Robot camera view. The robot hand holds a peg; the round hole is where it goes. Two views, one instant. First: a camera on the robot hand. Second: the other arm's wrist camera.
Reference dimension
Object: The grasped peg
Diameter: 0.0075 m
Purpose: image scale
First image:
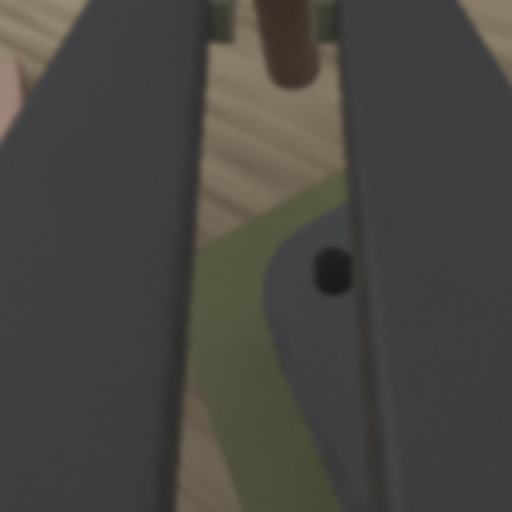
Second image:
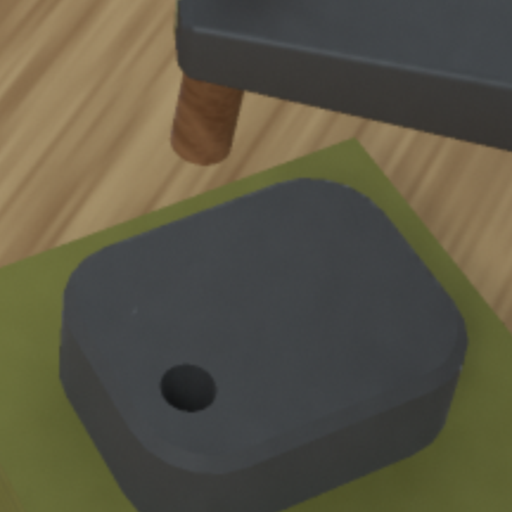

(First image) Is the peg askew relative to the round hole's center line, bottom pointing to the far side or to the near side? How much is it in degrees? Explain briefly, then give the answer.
Bottom at (294, 68)
10 mm back along its center line: (287, 25)
If it were straight, that would be at (285, 21)
The difference has a component of 3.9 px to the near side
At about 6.48 px/mm, that's 3.9 / 6.48 = 0.6 mm
Its upper end leans asin(0.6 / 10) = 3° that way, so its bottom points to the far side
So: Far side, 3°

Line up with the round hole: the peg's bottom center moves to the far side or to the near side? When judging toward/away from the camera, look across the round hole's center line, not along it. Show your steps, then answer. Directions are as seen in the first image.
The first image: bottom at (294, 68), round hole at (333, 270)
The second image: bottom at (199, 147), round hole at (188, 387)
Let g be the gap along the axis, d the offset away from the first image's camera, and s the offset to the right in the first image
s ≈ -0.5 mm
In the first image it looks 23.6 mm out along the axis: 0.39 g + 0.92 d = 23.6
In the second image it looks 28.5 mm out along the axis: 0.57 g - 0.25 d + 0.79 s = 28.5
Solving: g = 52.2 mm, d = 3.5 mm
So: Near side
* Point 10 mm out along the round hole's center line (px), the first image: (328, 242)
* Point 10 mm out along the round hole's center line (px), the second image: (194, 346)
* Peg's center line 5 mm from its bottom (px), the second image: (205, 119)
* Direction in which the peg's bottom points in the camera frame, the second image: [-0.04, 0.74, 0.67]
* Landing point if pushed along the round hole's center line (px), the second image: (166, 393)
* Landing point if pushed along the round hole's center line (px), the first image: (326, 252)

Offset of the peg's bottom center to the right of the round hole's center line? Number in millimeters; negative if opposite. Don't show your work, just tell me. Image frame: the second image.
-2.8

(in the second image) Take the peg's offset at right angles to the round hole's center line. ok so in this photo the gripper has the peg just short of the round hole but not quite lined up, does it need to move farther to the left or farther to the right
farther to the right
